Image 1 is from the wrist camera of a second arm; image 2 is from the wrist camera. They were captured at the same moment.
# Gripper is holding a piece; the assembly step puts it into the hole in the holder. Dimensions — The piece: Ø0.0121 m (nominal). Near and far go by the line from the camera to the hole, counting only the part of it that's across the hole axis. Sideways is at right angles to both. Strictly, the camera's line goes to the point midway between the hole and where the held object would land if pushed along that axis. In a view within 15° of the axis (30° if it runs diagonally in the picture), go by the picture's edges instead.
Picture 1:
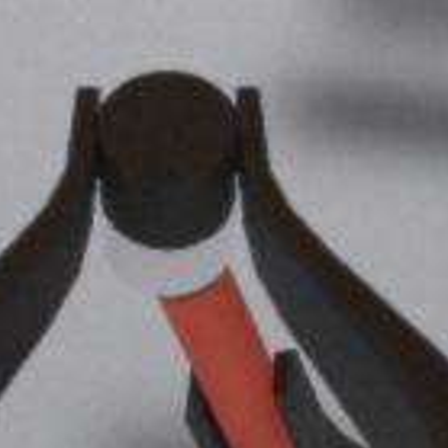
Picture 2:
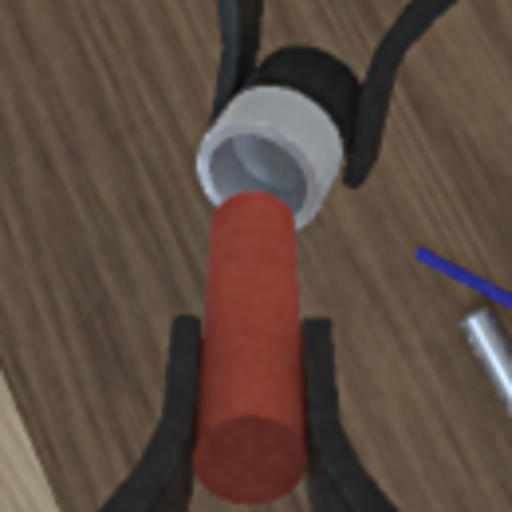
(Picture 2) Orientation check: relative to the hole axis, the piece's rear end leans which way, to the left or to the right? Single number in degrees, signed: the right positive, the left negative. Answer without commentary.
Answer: +17
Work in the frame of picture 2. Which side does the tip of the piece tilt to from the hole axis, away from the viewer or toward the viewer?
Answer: Away
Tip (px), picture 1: (186, 267)
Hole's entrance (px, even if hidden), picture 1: (167, 235)
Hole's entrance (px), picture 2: (257, 179)
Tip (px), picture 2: (253, 228)
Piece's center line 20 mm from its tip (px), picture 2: (251, 319)
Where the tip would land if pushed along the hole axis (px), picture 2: (275, 191)
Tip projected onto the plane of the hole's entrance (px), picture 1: (187, 229)
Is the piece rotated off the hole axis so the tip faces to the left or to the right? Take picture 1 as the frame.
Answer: Left
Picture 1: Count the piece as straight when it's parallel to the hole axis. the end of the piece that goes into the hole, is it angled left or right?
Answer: left
